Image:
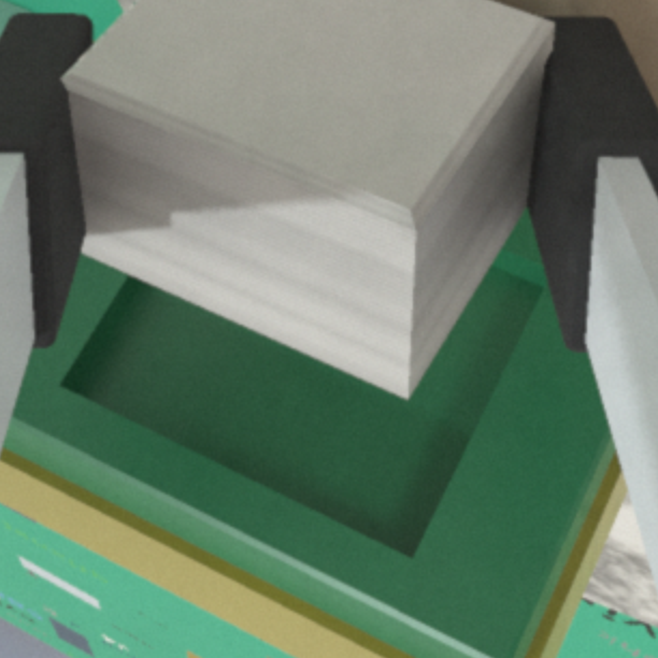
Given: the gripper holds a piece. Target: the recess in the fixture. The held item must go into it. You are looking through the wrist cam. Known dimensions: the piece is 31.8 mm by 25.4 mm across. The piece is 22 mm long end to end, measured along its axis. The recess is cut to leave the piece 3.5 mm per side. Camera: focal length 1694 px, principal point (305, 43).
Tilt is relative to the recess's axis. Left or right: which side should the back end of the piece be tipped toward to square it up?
Left

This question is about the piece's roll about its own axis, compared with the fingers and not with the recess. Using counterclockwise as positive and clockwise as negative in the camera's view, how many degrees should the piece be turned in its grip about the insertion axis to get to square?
+28.9°

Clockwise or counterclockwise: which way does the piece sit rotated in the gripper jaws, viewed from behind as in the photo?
Clockwise

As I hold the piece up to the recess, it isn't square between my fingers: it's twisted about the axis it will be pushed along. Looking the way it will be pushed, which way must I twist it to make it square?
Counterclockwise

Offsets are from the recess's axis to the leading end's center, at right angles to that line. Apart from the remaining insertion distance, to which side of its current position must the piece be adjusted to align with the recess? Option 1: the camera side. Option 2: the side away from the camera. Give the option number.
2

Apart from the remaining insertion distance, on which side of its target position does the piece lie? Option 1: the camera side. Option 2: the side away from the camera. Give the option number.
1

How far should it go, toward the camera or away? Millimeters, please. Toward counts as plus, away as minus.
-1 mm

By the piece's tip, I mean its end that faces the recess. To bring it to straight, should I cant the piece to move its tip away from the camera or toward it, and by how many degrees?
Tip away from the camera, 12.0°

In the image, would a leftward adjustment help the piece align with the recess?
Yes

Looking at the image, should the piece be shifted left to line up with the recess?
Yes

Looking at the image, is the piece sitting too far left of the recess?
No
